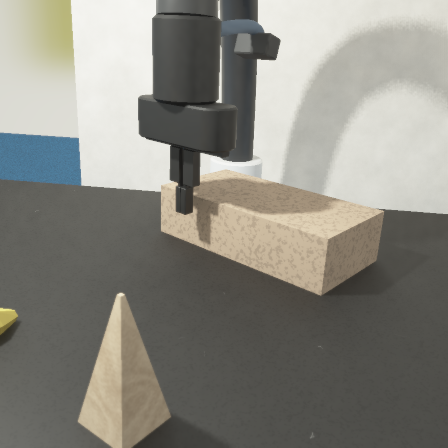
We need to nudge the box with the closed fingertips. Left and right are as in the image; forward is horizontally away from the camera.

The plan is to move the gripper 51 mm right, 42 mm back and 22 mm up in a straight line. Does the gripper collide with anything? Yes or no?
No
